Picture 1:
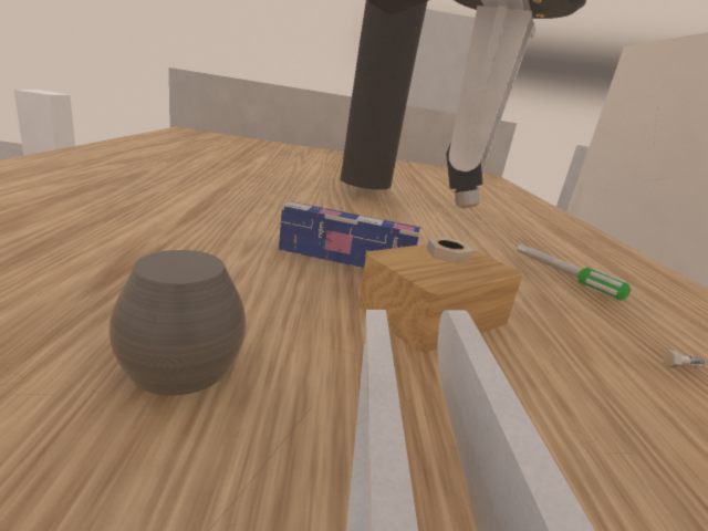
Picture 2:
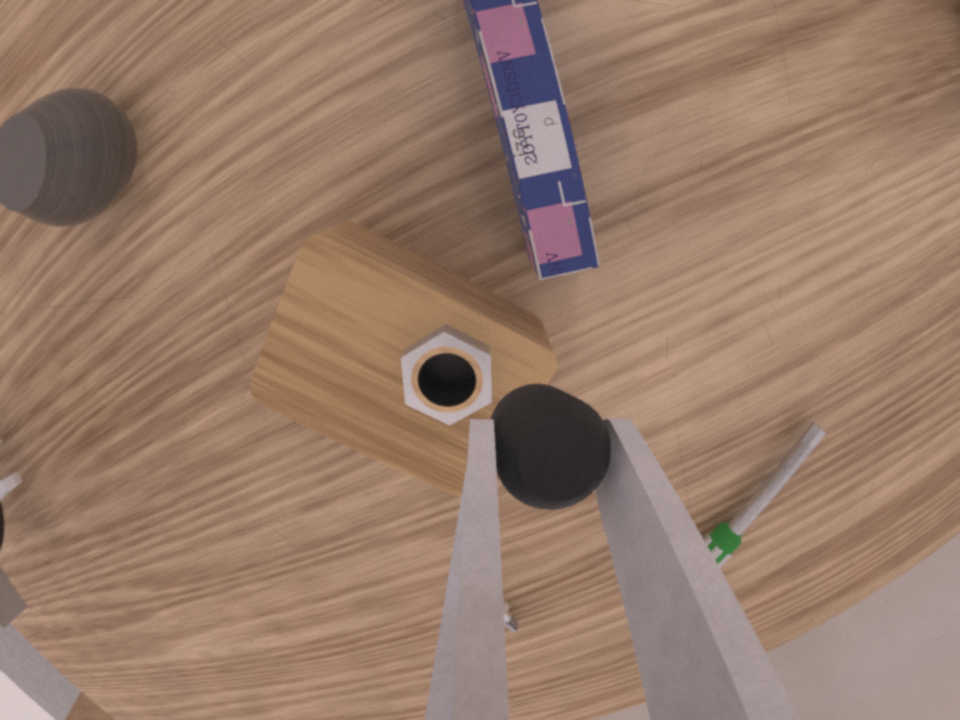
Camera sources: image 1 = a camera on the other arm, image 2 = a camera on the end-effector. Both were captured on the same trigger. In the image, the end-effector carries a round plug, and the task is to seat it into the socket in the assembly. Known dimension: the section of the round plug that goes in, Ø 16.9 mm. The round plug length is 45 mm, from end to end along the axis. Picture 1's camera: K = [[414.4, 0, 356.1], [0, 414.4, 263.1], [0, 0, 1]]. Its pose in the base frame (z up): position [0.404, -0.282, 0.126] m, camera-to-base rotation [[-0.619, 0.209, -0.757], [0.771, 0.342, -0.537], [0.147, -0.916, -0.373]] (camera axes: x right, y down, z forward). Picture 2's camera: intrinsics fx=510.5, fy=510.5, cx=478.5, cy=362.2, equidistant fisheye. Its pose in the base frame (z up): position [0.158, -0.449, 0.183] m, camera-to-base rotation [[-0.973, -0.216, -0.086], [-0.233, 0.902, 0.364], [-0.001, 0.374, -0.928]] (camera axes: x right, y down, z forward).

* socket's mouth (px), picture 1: (450, 244)
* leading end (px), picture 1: (468, 206)
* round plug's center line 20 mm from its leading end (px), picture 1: (465, 177)
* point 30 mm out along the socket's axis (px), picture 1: (461, 201)
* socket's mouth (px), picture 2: (446, 380)
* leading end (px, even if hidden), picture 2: (529, 422)
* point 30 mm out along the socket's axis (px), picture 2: (439, 430)
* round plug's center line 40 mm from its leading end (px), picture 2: (555, 455)
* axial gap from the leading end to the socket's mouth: 23 mm
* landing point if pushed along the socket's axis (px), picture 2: (522, 385)
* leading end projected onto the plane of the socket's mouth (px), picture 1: (460, 237)
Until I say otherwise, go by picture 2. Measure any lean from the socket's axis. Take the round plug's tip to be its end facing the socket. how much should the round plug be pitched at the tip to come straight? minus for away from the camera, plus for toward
+19.7°
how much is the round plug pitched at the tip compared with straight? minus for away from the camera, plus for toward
-19.7°
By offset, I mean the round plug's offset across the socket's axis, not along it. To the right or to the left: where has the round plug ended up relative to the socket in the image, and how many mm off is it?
To the right, 23 mm
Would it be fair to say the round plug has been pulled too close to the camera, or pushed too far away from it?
pushed
